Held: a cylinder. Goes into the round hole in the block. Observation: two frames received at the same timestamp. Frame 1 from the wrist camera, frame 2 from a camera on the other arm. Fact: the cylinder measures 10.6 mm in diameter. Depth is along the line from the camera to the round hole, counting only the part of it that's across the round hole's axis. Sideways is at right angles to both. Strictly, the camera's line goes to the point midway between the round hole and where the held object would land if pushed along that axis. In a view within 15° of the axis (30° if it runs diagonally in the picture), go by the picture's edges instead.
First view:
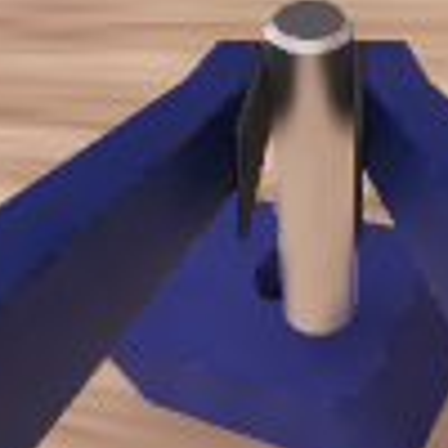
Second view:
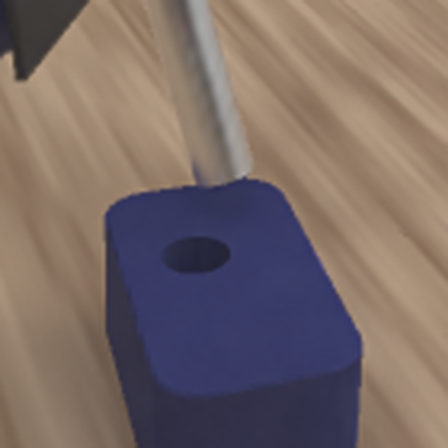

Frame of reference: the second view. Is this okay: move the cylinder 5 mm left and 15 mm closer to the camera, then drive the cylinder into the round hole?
No. Swing the cylinder's top 16 deg right and 12 deg closer to the camera, pivoting on its tip. Then make that move, and slide it straight in.
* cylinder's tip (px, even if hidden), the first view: (319, 310)
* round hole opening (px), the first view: (286, 270)
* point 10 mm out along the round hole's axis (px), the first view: (262, 232)
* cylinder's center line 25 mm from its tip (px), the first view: (315, 186)
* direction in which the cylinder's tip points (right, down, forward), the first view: [0.00, 0.78, 0.63]
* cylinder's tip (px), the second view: (226, 180)
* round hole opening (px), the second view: (196, 255)
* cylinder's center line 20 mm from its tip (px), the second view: (197, 73)
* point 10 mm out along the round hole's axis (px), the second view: (196, 202)
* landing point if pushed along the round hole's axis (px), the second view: (226, 207)
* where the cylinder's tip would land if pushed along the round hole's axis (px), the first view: (332, 331)
